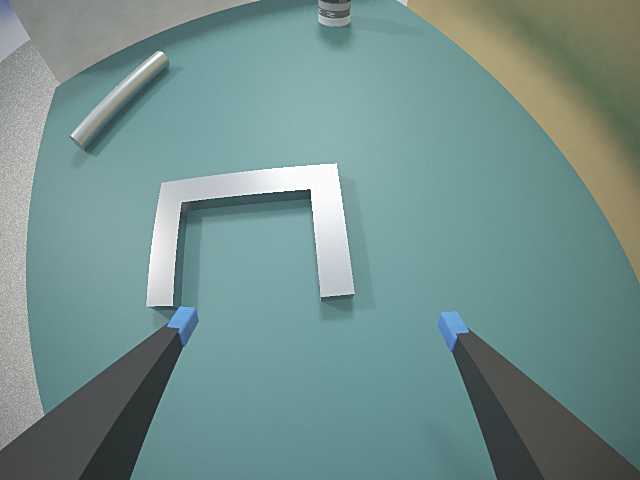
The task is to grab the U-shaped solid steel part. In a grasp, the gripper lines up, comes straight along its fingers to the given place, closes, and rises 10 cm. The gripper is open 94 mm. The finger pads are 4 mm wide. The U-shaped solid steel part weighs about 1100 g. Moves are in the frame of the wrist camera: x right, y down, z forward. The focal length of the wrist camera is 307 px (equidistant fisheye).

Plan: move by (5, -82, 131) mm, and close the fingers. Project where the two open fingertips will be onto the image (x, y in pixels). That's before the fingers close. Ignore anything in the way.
(266, 175) and (382, 177)

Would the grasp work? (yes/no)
no
